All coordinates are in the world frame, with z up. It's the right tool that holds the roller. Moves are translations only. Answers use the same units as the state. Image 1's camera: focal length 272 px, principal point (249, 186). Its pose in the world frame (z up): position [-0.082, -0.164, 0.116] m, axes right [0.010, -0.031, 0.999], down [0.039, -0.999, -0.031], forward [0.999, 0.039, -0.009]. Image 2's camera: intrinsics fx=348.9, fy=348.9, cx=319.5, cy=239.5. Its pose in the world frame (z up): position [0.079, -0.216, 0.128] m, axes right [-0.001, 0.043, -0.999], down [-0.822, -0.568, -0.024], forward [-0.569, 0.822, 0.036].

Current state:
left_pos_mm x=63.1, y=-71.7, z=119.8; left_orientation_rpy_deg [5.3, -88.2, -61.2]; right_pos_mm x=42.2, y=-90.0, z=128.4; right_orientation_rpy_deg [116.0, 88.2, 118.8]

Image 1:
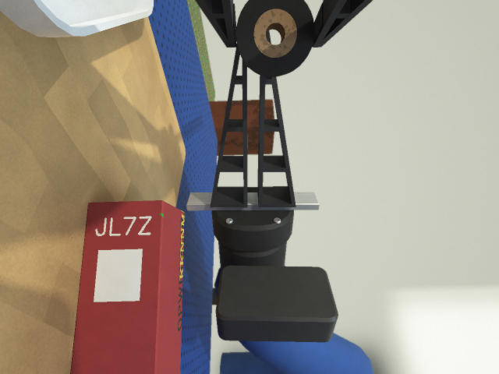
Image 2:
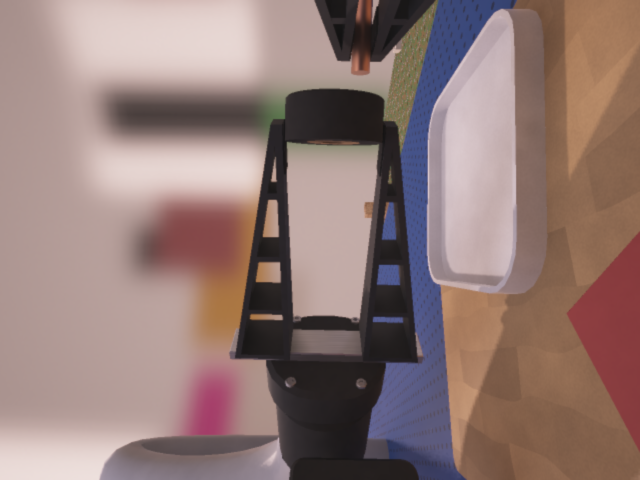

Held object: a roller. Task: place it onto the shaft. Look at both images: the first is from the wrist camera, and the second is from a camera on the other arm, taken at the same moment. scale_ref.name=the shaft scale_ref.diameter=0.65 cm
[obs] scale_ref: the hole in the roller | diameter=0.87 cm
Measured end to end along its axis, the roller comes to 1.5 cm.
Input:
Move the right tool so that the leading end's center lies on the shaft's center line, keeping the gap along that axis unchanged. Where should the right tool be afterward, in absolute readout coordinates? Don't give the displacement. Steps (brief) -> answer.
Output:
Now at x=42.2, y=-90.0, z=128.4
Move by x=-0.4, y=1.0, z=-8.7
x: 42.2 - 0.4 = 41.8
y: -90.0 + 1.0 = -89.0
z: 128.4 - 8.7 = 119.7
Answer: x=41.8, y=-89.0, z=119.7

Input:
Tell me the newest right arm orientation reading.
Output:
[116.0, 88.2, 118.8]
